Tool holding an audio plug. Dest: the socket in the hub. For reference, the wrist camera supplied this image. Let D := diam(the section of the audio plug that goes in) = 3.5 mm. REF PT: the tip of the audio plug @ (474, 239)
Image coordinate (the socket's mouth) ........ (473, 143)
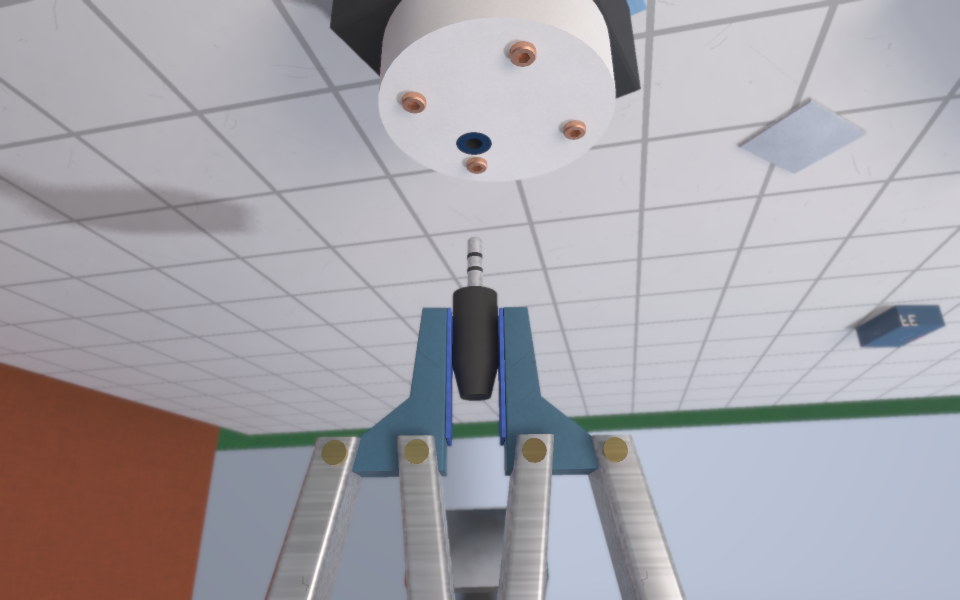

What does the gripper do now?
It's lined up and straight, so slide it straight in.

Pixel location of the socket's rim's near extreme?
(473, 138)

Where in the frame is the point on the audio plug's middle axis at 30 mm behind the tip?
(475, 364)

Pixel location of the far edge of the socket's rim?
(474, 149)

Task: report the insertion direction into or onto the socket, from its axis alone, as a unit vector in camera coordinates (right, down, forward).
[-0.01, -0.93, 0.38]

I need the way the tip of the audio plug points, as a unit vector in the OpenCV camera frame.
[-0.01, -0.93, 0.38]

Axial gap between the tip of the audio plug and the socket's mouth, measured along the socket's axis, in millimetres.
26.7 mm

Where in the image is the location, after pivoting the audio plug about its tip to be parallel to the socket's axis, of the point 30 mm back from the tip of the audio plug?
(475, 364)

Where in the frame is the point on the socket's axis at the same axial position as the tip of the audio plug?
(474, 238)

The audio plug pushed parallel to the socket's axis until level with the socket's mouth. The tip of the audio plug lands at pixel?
(474, 144)
